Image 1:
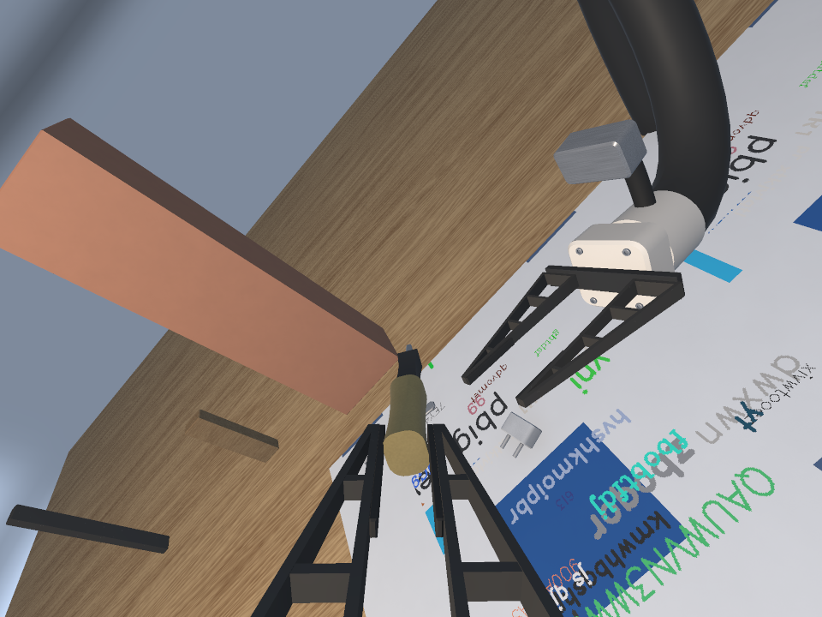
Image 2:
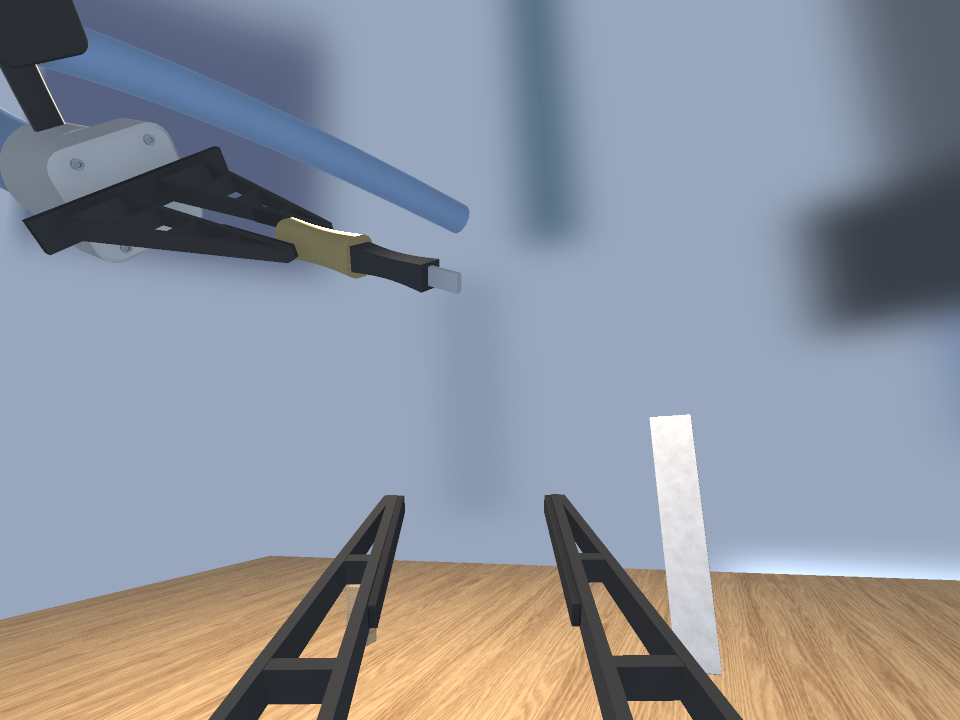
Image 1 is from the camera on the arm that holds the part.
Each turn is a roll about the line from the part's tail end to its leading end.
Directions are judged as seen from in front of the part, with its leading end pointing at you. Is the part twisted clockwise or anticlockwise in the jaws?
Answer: Clockwise

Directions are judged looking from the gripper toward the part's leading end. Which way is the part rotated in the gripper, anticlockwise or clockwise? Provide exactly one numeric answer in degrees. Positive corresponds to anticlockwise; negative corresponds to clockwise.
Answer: +15

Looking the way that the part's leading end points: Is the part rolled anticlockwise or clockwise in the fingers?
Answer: Anticlockwise
